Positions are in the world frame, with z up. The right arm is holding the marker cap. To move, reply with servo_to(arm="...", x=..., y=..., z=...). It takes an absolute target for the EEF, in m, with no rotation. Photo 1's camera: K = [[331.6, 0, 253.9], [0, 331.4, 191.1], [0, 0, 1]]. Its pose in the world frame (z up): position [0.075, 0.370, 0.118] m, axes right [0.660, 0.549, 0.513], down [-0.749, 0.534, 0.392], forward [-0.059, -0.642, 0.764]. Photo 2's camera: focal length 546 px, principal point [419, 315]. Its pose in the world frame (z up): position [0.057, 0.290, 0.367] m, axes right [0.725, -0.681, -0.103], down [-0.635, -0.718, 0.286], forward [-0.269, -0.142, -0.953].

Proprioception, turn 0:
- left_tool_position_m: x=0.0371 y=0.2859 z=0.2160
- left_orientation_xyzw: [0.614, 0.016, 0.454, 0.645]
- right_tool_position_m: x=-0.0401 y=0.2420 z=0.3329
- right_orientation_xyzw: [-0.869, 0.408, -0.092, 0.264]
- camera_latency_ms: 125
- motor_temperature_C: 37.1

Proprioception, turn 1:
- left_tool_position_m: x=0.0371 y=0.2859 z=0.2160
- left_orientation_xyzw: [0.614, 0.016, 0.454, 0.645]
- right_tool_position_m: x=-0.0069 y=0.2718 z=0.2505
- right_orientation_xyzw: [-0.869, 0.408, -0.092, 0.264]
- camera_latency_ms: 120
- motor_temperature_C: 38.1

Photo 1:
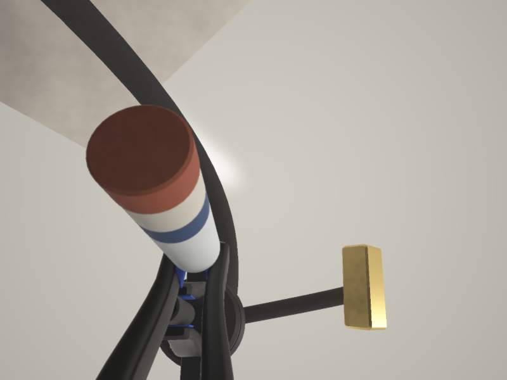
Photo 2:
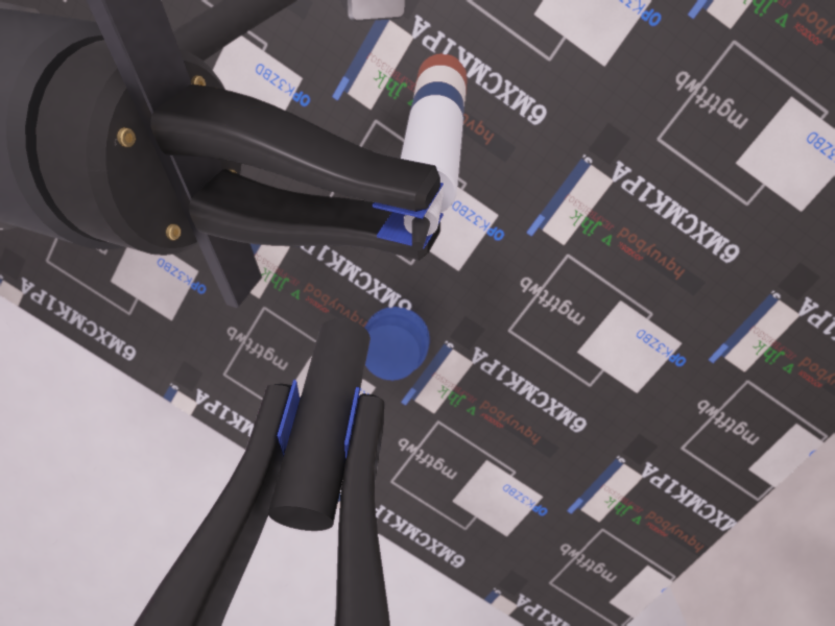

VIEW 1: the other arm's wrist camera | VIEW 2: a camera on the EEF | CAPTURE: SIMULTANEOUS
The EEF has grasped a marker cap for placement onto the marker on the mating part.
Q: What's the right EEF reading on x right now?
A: -0.0069

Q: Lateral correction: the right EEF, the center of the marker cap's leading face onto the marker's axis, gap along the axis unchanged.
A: servo_to(arm="right", x=0.0160, y=0.2690, z=0.2594)
